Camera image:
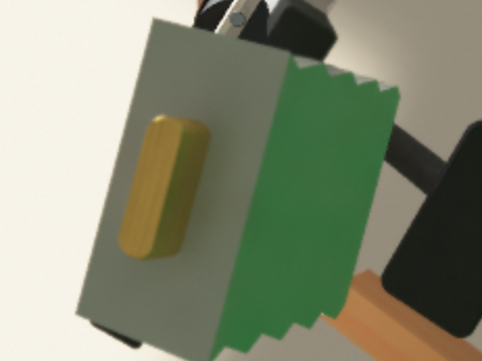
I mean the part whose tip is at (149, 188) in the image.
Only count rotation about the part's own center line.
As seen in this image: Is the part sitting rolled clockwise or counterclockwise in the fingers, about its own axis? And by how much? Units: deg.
counterclockwise, 19 degrees
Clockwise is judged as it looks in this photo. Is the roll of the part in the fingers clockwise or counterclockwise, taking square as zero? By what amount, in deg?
counterclockwise, 19 degrees
